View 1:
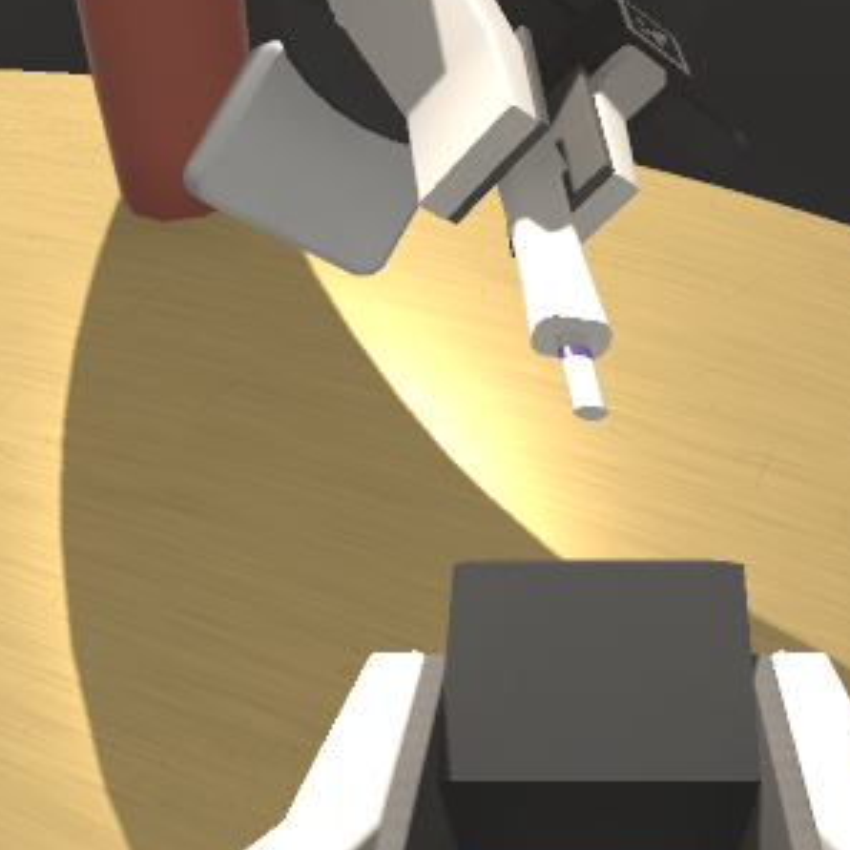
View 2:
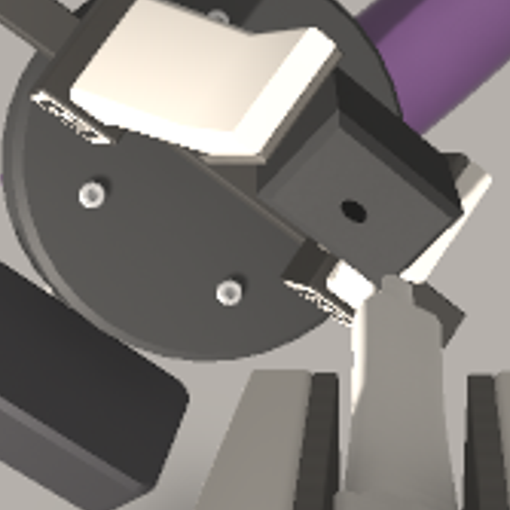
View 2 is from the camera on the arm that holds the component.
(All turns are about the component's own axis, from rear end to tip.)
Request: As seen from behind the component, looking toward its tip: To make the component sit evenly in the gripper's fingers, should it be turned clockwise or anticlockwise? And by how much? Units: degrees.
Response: anticlockwise, 24°
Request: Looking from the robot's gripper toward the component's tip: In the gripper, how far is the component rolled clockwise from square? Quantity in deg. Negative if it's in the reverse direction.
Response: 24
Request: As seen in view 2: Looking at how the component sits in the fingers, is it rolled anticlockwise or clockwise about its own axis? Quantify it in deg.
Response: clockwise, 24°
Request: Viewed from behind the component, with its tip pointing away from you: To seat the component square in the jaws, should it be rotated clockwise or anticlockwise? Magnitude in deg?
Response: anticlockwise, 24°
